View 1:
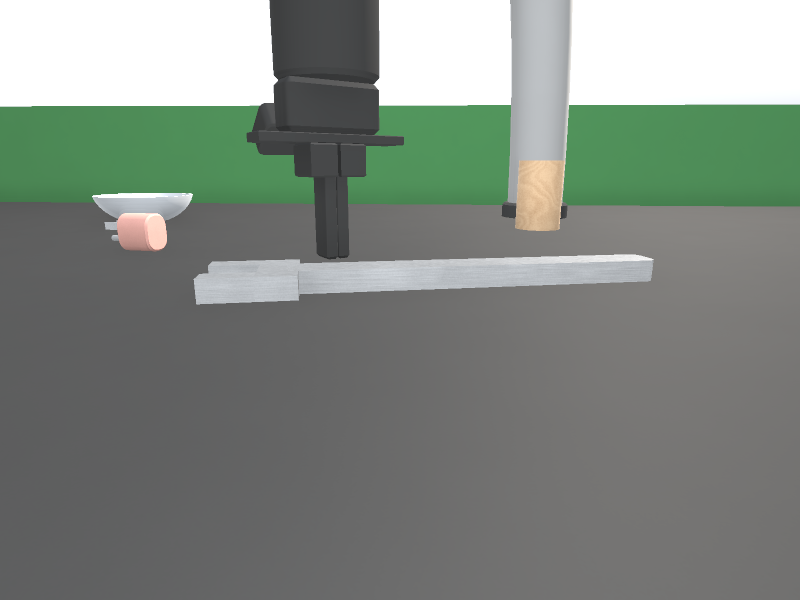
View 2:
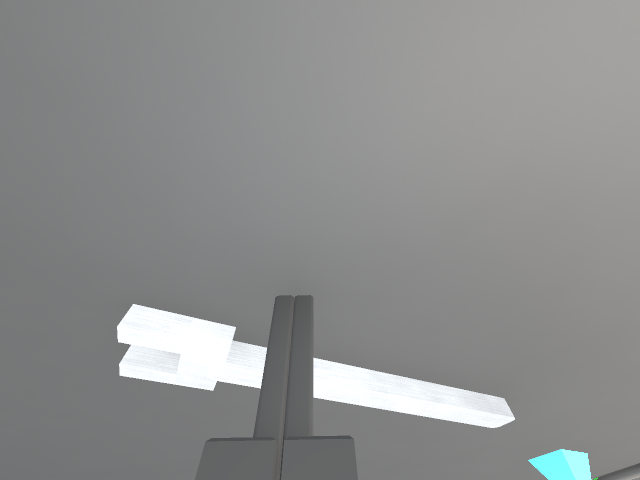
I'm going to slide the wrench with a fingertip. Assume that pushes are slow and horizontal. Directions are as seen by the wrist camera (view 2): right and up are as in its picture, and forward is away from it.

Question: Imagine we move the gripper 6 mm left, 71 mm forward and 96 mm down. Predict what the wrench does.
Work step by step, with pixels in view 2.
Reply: The push goes from [295, 306] to [296, 410].
In view 2, it goes mostly down.
The center of mass is at [333, 381].
The push's line passes left of the center of mass.
Pushing down, left of the center of mass, turns it counterclockwise.
Answer: It slides, and turns counterclockwise by about 30° (seen from above).

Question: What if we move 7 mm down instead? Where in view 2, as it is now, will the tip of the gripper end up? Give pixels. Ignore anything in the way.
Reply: [295, 322]
